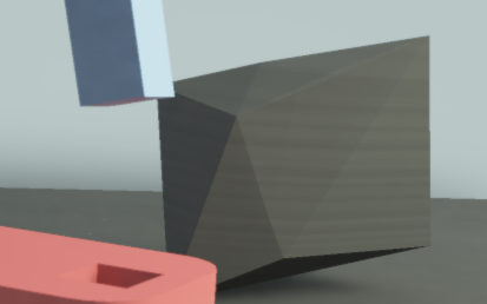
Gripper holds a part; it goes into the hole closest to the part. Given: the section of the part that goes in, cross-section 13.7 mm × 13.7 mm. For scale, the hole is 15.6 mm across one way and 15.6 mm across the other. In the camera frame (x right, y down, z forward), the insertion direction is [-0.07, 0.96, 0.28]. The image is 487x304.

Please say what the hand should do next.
Swing the part's top 10.6° right and 8.0° to the near side, pivoting on its leading end. Turn it 3.5° clockwise, as seen from its top. Shift the part 2 mm left and 4 mm to the near side. Then slide it straight in.
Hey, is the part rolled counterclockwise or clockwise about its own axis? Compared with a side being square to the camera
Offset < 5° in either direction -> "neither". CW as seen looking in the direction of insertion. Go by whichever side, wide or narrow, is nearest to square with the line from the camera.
clockwise
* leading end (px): (127, 101)
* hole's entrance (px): (111, 275)
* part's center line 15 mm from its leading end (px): (116, 21)
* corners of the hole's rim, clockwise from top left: (56, 276), (97, 263), (164, 274), (126, 288)
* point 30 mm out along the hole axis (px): (117, 121)
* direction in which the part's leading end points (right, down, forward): [0.13, 0.98, 0.16]
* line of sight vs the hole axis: 77.0°
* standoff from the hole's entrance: 33 mm
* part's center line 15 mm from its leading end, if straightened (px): (131, 20)
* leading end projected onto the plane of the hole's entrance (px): (120, 271)
